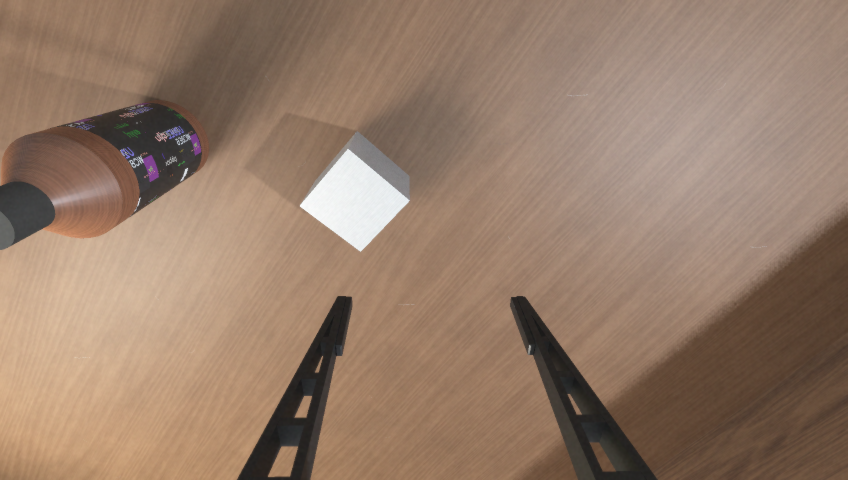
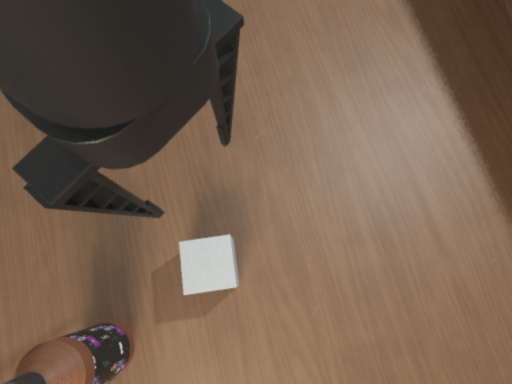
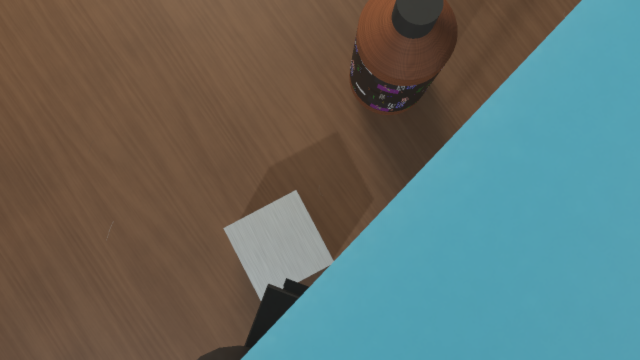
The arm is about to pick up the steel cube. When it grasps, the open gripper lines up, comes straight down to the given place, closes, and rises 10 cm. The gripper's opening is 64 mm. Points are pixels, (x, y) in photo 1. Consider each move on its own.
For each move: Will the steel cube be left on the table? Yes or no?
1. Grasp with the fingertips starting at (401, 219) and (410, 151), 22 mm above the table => Yes
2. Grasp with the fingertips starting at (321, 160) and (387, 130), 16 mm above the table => Yes
